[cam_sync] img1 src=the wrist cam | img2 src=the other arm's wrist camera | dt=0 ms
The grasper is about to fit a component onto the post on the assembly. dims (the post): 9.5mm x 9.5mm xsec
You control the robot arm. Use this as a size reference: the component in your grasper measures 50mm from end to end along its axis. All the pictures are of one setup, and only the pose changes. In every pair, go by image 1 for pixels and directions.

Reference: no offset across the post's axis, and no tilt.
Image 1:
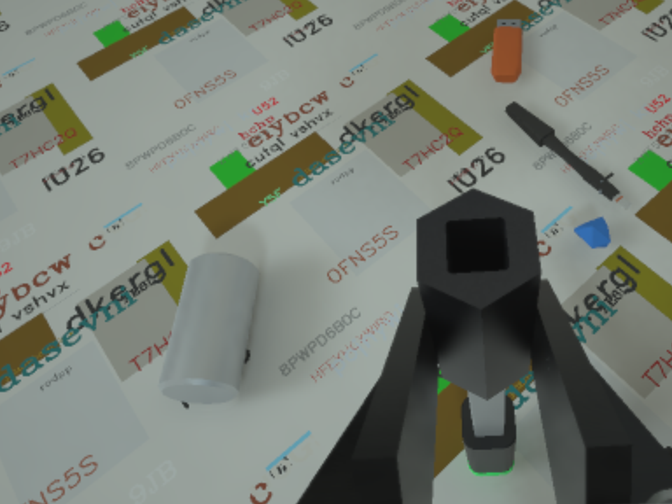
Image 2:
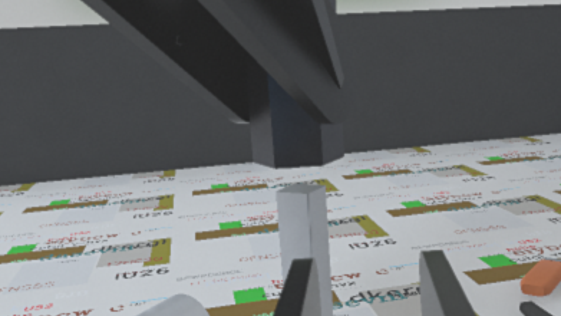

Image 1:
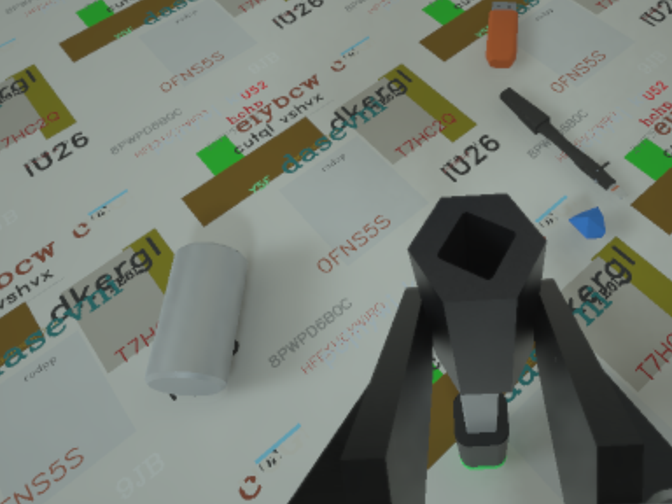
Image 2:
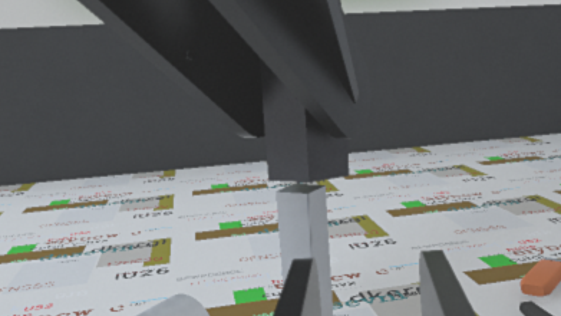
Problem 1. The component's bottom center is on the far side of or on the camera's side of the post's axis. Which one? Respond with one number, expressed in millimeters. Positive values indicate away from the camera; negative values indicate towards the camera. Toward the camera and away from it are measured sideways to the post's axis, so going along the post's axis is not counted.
2
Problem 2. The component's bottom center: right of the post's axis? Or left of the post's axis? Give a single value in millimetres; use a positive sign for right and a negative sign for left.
2
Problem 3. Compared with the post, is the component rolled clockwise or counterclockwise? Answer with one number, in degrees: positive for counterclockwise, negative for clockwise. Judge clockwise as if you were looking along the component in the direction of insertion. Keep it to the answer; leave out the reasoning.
-30
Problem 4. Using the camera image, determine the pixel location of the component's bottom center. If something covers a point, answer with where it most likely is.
[483, 352]
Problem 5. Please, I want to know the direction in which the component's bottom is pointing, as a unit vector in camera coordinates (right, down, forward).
[0.06, 0.54, 0.84]
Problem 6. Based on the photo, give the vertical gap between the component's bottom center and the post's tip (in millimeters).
3 mm

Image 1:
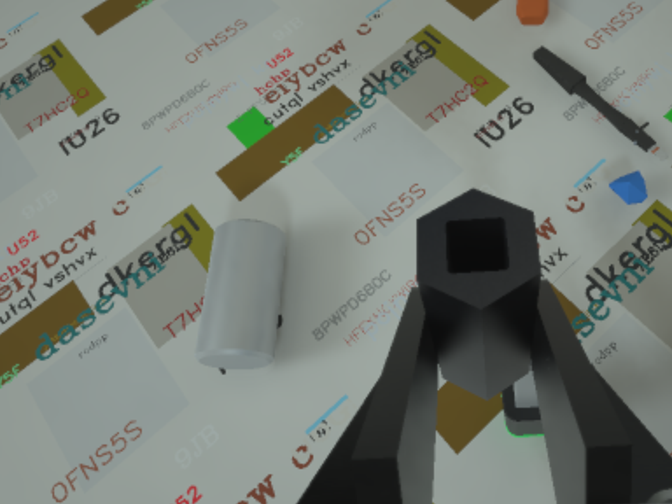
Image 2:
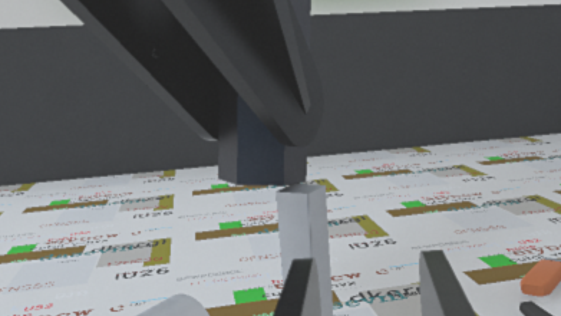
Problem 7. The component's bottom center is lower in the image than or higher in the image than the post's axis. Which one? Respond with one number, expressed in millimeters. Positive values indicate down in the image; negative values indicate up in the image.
1
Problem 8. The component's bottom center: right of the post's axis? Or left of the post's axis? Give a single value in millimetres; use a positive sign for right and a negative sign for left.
-11
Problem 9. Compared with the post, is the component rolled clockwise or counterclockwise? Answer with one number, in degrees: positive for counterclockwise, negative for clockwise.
0
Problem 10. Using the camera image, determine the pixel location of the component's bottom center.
[483, 352]
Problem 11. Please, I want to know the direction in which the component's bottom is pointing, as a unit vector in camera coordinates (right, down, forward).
[0.06, 0.54, 0.84]
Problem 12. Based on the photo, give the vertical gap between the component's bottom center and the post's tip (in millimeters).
1 mm

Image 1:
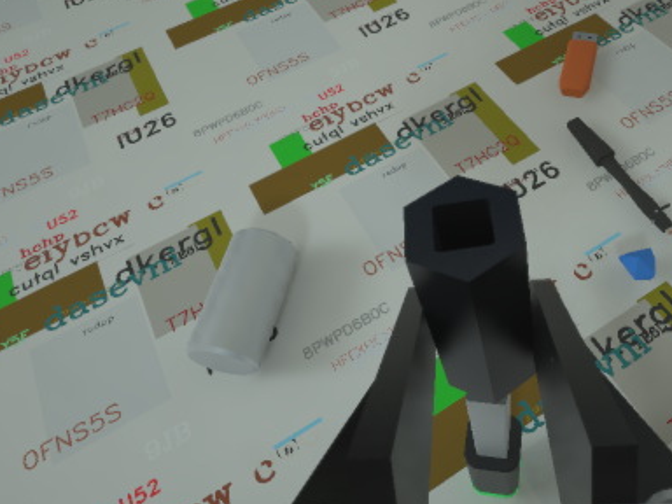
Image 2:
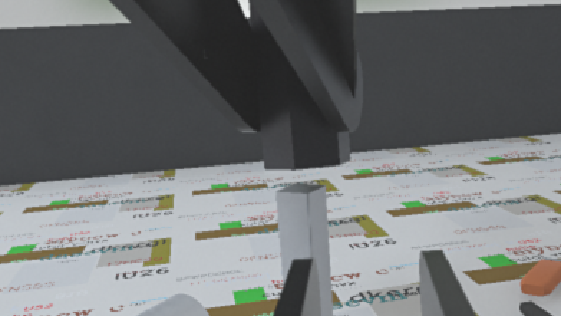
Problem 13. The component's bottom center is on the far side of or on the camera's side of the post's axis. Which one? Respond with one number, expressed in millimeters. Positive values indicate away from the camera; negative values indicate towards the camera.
4
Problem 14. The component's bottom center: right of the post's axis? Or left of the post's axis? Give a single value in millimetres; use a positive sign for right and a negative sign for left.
1
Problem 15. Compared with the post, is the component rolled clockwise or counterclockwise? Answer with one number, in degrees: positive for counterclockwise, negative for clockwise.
13
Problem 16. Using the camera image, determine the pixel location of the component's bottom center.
[489, 357]
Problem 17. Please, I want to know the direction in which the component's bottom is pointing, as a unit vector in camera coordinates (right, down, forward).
[0.13, 0.62, 0.77]
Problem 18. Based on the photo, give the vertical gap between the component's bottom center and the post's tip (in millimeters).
5 mm

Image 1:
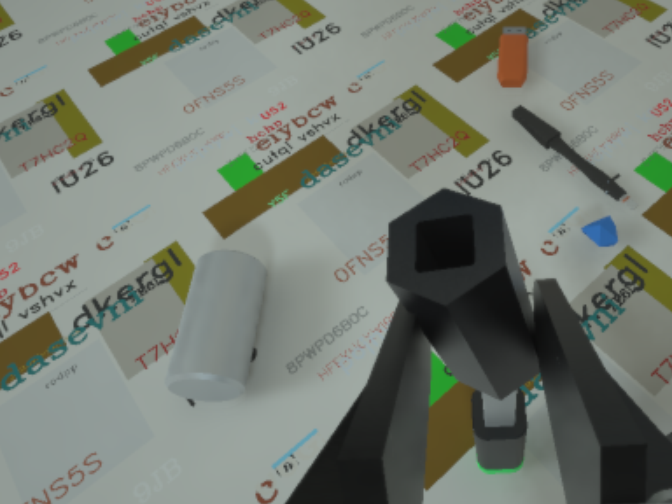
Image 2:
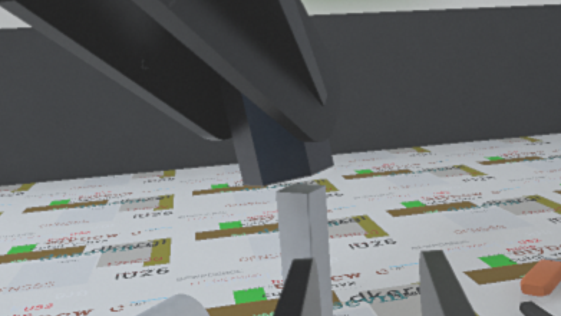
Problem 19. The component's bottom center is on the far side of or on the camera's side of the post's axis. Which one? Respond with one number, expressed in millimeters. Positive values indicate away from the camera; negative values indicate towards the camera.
-5
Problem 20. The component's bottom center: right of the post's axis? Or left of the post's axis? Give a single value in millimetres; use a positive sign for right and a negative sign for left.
0
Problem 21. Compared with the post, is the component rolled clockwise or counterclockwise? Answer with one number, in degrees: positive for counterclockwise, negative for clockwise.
-1
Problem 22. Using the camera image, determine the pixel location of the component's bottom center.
[497, 352]
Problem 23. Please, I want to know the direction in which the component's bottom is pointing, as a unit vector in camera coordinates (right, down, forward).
[0.23, 0.55, 0.81]
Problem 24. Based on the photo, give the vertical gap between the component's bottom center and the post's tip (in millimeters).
4 mm
